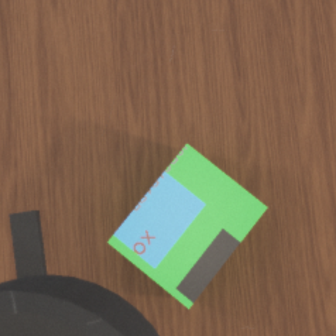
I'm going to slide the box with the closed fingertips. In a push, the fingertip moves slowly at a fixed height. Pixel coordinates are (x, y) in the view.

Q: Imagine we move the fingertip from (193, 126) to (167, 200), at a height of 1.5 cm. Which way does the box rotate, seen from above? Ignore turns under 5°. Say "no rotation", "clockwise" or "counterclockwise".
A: counterclockwise
